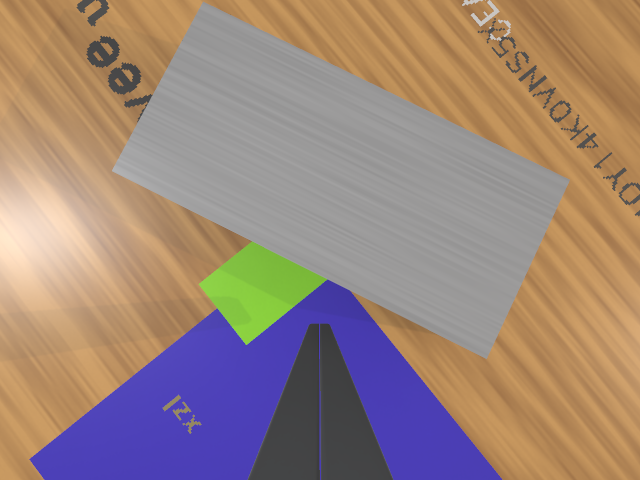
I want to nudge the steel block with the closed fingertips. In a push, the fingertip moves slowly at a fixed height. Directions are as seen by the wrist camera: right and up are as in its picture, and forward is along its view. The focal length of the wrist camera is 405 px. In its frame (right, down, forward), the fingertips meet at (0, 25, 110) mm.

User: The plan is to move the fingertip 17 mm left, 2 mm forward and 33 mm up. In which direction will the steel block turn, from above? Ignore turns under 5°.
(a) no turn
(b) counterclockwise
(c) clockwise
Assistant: c

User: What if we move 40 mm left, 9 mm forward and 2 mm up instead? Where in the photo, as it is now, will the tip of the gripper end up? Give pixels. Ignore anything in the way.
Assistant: (183, 318)
